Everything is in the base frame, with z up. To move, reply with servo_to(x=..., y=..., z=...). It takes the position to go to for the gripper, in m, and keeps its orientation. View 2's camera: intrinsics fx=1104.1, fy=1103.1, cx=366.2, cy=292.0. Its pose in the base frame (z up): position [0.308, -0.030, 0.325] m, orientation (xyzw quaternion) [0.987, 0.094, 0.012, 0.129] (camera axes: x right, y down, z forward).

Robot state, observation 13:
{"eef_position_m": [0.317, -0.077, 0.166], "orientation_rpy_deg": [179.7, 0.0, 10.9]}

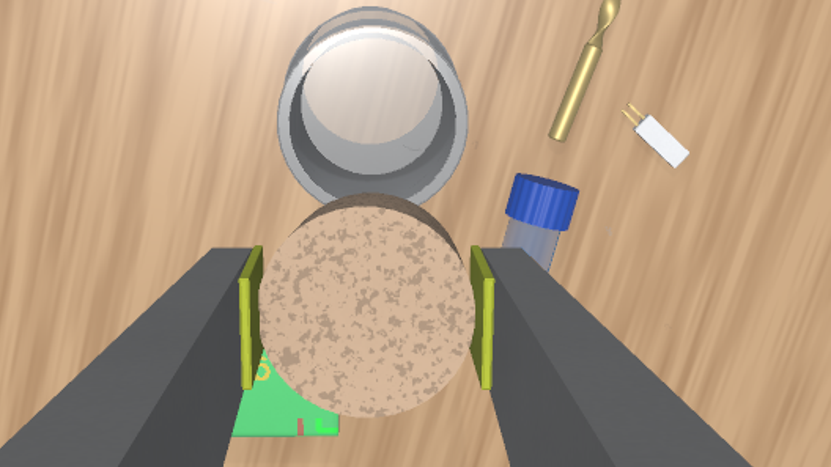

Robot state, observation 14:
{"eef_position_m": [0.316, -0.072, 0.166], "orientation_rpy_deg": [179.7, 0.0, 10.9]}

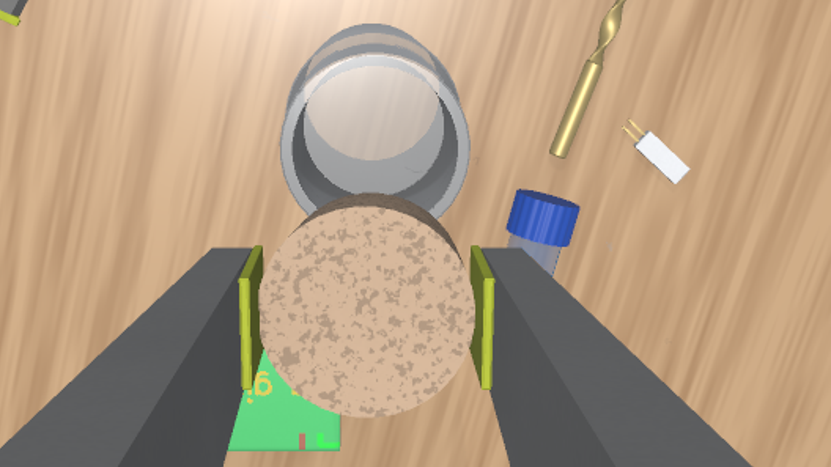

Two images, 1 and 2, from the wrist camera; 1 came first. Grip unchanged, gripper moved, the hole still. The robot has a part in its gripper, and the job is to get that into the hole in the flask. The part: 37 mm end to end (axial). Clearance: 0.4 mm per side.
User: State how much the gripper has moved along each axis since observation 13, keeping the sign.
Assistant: [-0.001, 0.005, 0.000]
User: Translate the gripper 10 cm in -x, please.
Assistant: servo_to(x=0.216, y=-0.072, z=0.166)
